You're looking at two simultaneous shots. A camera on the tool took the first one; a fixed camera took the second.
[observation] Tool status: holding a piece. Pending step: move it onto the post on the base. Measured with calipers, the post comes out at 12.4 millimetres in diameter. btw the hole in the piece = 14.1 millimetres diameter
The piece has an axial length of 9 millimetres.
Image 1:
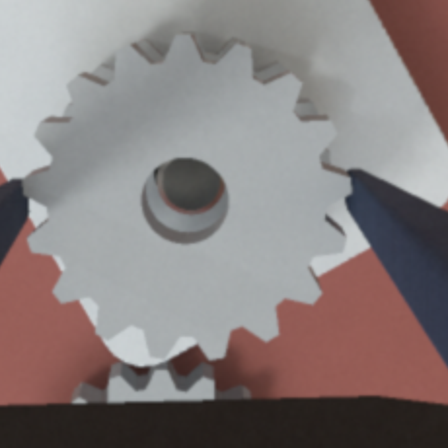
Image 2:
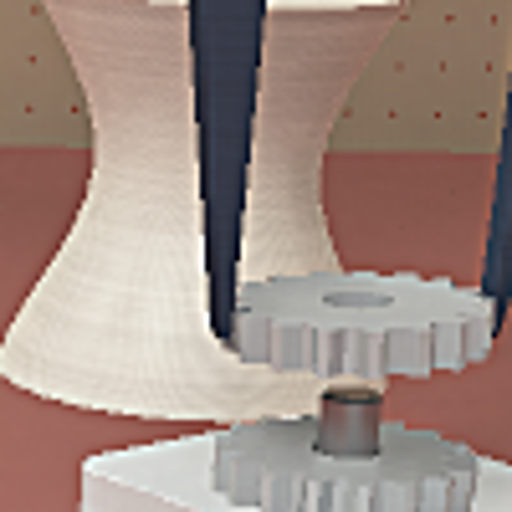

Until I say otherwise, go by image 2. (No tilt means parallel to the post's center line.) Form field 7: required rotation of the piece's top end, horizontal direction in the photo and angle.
Right, 3°
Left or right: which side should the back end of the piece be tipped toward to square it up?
Right
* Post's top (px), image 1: [191, 181]
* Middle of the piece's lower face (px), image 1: [187, 191]
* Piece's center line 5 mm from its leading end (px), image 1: [186, 196]
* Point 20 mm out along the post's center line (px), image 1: [191, 202]
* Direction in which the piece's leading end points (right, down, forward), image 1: [0.06, -0.11, 0.99]
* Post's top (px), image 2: [352, 391]
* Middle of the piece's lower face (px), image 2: [354, 345]
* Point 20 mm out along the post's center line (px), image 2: [363, 291]
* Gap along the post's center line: 0.95 cm
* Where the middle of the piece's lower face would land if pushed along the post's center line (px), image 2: [349, 392]
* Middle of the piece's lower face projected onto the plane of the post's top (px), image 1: [187, 182]
